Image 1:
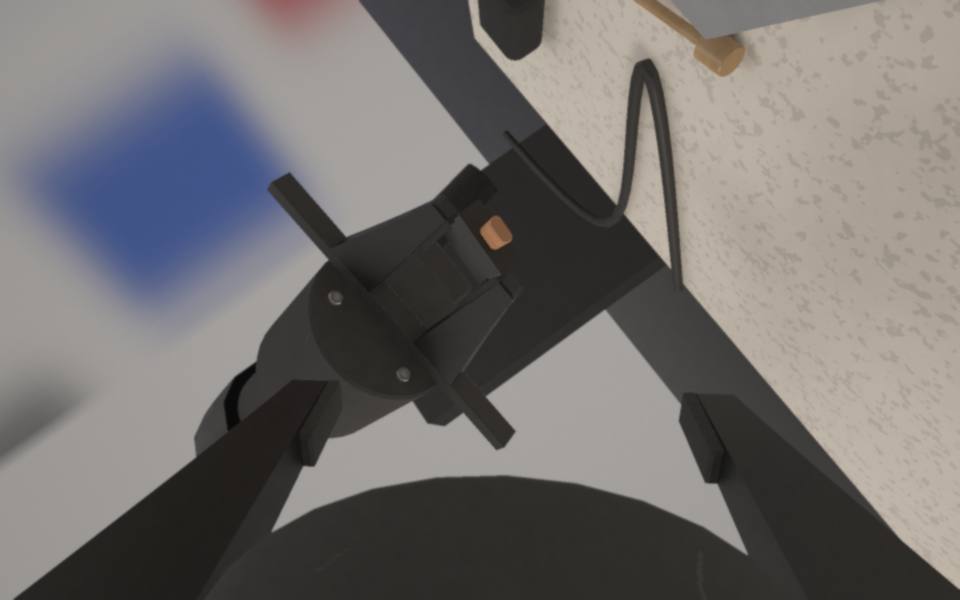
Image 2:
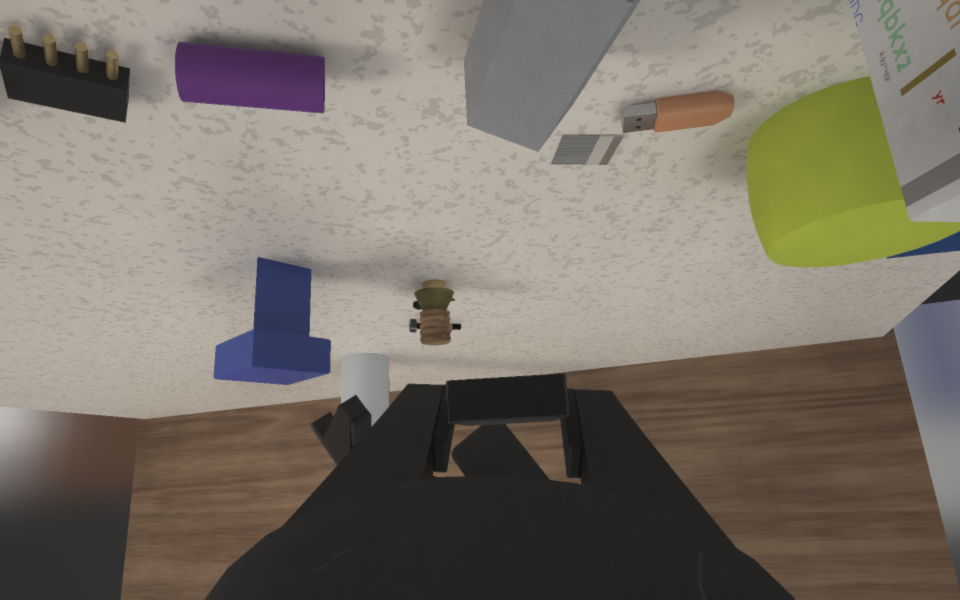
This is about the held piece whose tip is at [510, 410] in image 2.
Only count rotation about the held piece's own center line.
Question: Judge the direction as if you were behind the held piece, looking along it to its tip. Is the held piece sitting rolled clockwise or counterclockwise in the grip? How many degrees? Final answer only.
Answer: Counterclockwise, 5 degrees

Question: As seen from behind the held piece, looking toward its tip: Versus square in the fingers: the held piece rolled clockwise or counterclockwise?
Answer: Counterclockwise

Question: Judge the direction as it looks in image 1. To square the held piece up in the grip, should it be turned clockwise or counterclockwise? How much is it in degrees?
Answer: Counterclockwise, 5 degrees
